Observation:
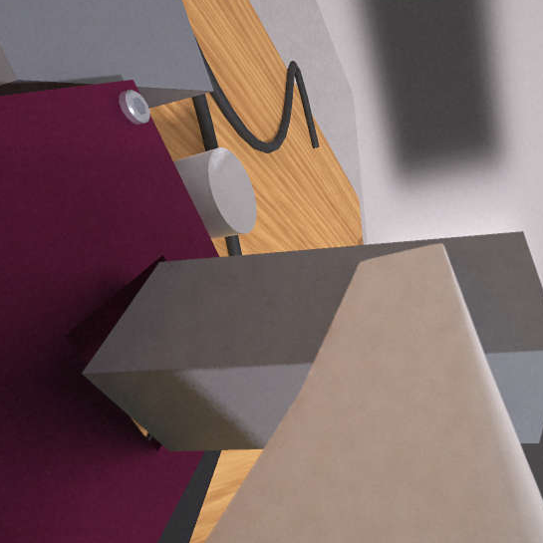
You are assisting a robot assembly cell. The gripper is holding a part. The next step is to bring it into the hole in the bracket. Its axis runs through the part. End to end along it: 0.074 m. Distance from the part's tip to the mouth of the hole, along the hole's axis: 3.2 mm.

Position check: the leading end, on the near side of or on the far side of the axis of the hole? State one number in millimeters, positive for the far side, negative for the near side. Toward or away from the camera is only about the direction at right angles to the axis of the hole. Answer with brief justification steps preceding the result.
Leading end at (164, 356), hole at (160, 347)
Gap along the axis ≈ 3.2 mm
Pushed straight in, it lands at (151, 358)
Its miss has a component of 10.6 px to the near side
Scale that way ≈ 3.52 px/mm
Offset = 10.6 / 3.52 = 3.0 mm
Final answer: -3.0
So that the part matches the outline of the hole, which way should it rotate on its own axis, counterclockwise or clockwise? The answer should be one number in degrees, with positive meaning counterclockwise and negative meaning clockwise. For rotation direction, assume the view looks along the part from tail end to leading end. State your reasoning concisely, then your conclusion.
Across its leading end, its midline runs from (131, 417) to (190, 308)
Matched to the hole, that would run from (122, 407) to (196, 317)
So it's rolled about 12° counterclockwise
Final answer: -12
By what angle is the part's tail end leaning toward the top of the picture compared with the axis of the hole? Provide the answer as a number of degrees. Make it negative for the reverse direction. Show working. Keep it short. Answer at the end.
Leading end at (164, 356)
50 mm back along its center line: (403, 343)
If it were straight, that would be at (399, 321)
The difference has a component of 22.9 px toward the bottom of the picture
At about 5.28 px/mm, that's 22.9 / 5.28 = 4.3 mm
Its tail end leans asin(4.3 / 50) = 5° that way, so its leading end points toward the top of the picture
Final answer: -5
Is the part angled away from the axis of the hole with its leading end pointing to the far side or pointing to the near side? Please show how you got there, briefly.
If it were straight, the part would be seen about 51° from end-on
It's seen about 54° from end-on
Its tail end leans 54 - 51 = 3° to the far side, so its leading end points to the near side
Final answer: near side
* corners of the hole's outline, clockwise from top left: (65, 335), (162, 254), (219, 354), (157, 451)
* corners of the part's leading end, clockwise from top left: (159, 262), (216, 345), (169, 451), (81, 373)
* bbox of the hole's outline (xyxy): [65, 254, 219, 451]
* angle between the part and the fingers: 88°
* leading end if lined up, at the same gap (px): (173, 345)
